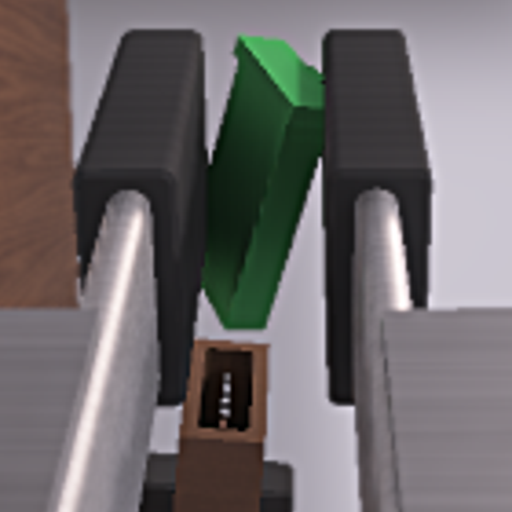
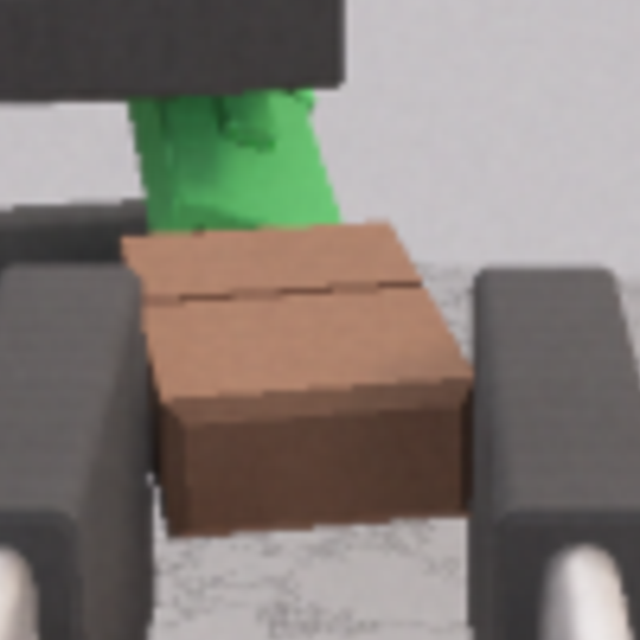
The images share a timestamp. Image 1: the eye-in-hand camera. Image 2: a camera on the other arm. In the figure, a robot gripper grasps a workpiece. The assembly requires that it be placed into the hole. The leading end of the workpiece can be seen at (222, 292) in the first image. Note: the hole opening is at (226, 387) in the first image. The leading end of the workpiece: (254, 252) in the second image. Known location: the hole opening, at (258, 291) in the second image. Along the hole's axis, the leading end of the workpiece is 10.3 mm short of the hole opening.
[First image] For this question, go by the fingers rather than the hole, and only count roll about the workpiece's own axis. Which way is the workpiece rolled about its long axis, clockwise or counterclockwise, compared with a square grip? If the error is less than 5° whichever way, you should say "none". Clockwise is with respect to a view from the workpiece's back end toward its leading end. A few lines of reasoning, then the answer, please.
Across its leading end, its midline runs from (201, 292) to (243, 293)
Square in the fingers, that would run from (200, 287) to (244, 298)
So it's rolled about 23° counterclockwise
Final answer: Counterclockwise

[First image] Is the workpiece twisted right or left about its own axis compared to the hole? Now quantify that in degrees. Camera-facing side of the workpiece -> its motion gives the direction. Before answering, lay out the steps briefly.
Across its leading end, its midline runs from (201, 292) to (243, 293)
Matched to the hole, that would run from (200, 287) to (244, 298)
So it's rolled about 23° right
Final answer: 23° right

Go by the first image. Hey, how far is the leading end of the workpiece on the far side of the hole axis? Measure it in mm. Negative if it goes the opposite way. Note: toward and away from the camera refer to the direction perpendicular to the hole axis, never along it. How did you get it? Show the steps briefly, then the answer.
The first image: leading end at (222, 292), hole at (226, 387)
The second image: leading end at (254, 252), hole at (258, 291)
Let g be the gap along the axis, d the offset away from the first image's camera, and s the offset to the right in the first image
s ≈ -1.1 mm
In the first image it looks 9.0 mm out along the axis: 0.82 g + 0.58 d = 9.0
In the second image it looks 0.7 mm across the axis (right is positive): 0.95 d + 0.32 s = 0.7
Solving: g = 10.2 mm, d = 1.1 mm
Final answer: 1.1
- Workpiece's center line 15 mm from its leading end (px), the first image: (262, 159)
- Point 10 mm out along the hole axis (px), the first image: (233, 302)
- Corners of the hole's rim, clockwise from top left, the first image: (205, 347), (254, 351), (249, 431), (196, 427)
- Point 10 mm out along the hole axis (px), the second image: (238, 238)
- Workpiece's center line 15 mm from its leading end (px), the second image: (227, 146)
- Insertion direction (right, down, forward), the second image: [0.18, 0.39, -0.90]
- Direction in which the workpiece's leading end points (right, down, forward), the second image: [0.17, 0.55, -0.82]
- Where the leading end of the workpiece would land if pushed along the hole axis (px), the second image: (275, 307)
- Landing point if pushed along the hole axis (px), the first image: (215, 380)
